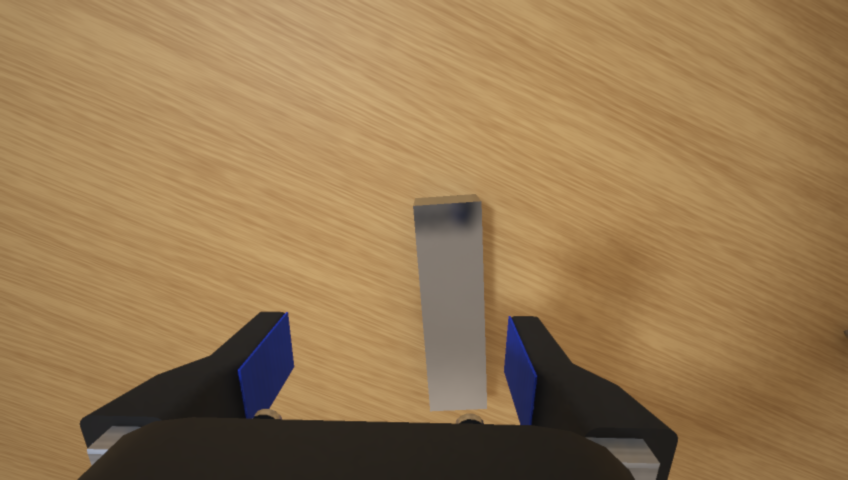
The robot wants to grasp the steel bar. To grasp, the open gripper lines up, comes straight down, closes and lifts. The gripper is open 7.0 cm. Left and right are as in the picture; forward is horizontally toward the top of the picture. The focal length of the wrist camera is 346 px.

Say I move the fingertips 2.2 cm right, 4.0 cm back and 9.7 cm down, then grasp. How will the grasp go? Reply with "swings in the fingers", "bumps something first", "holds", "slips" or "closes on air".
holds
